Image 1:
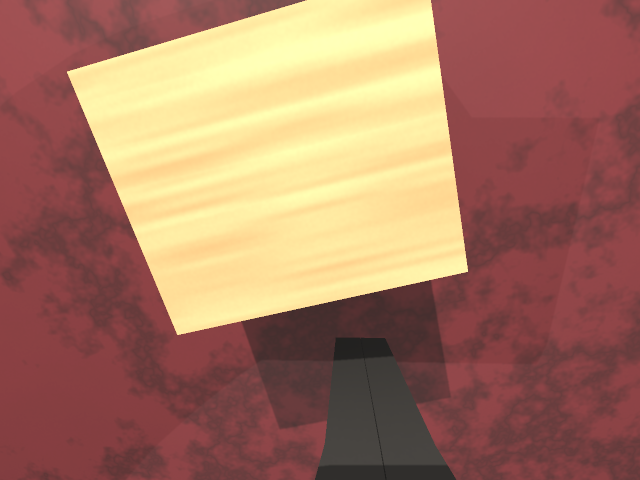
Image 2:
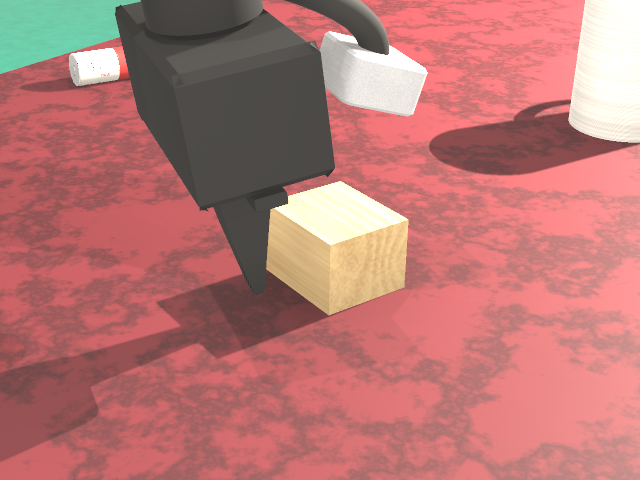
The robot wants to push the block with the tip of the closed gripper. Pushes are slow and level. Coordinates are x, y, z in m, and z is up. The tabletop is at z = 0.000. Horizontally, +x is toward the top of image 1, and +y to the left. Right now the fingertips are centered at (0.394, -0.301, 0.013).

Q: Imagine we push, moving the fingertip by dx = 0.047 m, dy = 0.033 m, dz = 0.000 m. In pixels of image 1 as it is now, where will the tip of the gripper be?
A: (230, 171)

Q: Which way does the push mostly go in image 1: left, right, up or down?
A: up

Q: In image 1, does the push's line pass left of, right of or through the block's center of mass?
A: Left of it

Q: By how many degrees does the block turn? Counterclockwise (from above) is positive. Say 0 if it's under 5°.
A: -31
